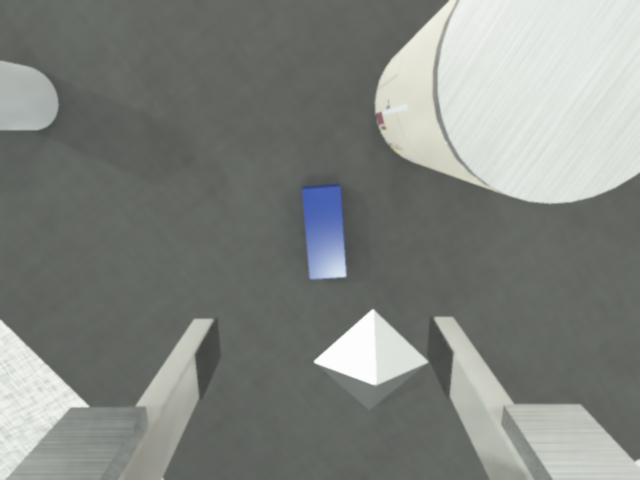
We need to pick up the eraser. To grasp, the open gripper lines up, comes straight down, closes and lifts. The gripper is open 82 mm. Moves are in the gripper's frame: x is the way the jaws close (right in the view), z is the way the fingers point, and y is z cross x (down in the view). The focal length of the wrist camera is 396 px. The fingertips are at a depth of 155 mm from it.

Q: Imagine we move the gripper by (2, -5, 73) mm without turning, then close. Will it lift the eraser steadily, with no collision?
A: No
